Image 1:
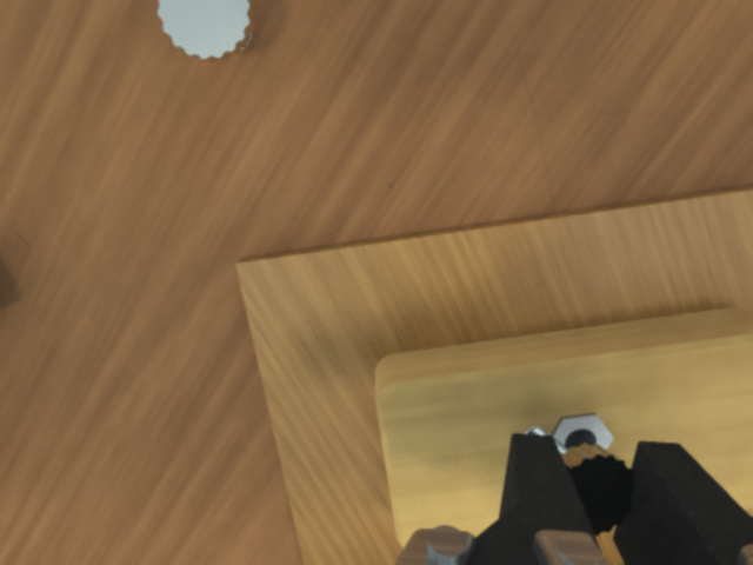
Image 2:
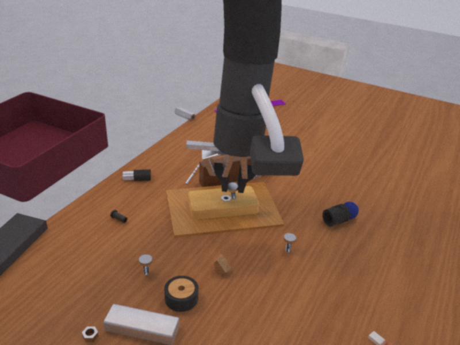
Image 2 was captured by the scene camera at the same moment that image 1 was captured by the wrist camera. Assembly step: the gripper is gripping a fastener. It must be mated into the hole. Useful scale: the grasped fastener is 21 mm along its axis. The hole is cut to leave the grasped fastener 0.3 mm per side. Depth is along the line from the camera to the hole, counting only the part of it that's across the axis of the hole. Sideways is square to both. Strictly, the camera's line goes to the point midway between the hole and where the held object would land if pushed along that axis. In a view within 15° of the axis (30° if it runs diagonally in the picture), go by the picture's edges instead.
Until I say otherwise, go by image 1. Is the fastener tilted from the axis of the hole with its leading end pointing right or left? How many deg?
Left, 13 degrees
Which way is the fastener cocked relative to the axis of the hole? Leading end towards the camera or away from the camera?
Away
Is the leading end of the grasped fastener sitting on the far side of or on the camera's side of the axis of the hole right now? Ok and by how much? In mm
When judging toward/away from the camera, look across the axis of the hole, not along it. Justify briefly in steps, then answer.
Image 1: leading end at [534, 440], hole at [580, 442]
Image 2: leading end at [233, 198], hole at [226, 198]
Let g be the gap along the axis, d the offset away from image 1's camera, and s the offset to the right in image 1
s ≈ -7.8 mm
In image 1 it looks -4.8 mm out along the axis: 0.64 g + 0.77 d + 0.04 s = -4.8
In image 2 it looks 10.1 mm across the axis (right is positive): -0.62 d - 0.79 s = 10.1
Solving: g = 0.6 mm, d = -6.4 mm
Answer: Camera's side, 6.4 mm
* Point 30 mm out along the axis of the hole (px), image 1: [660, 559]
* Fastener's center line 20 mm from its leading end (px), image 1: [592, 491]
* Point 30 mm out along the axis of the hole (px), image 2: [227, 178]
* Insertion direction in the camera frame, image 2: [-0.05, 0.82, 0.56]
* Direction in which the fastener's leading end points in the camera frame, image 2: [0.10, 0.71, 0.70]
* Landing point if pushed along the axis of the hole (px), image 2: [233, 198]
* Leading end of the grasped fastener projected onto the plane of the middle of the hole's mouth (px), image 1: [533, 437]
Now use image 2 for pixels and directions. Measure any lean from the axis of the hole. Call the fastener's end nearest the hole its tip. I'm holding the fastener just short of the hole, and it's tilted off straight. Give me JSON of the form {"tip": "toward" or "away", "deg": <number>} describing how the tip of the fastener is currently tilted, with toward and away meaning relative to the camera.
{"tip": "away", "deg": 10}
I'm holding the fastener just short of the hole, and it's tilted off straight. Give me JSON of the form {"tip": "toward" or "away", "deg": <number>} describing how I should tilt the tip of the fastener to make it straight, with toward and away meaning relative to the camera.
{"tip": "toward", "deg": 10}
